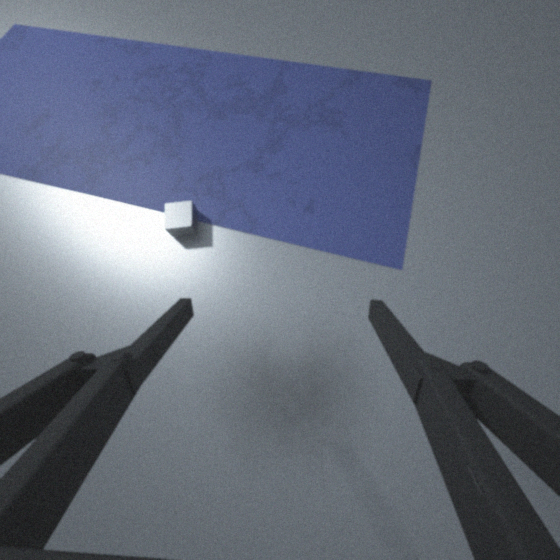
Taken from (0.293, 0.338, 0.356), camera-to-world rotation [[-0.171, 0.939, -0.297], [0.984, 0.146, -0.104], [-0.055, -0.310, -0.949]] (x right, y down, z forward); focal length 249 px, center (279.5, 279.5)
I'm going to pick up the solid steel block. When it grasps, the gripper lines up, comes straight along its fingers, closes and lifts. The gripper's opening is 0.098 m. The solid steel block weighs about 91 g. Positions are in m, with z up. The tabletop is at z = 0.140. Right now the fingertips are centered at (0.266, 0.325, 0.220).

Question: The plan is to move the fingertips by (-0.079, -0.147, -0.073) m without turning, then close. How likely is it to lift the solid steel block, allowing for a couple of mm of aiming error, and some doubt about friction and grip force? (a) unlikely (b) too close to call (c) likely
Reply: c

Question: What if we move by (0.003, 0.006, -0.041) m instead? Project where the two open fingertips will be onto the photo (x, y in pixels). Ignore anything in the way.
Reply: (220, 324) and (360, 326)

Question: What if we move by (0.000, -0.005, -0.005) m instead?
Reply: (188, 307) and (356, 309)

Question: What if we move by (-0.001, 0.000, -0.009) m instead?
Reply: (199, 308) and (364, 310)

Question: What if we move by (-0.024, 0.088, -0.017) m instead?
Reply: (347, 298) and (512, 299)
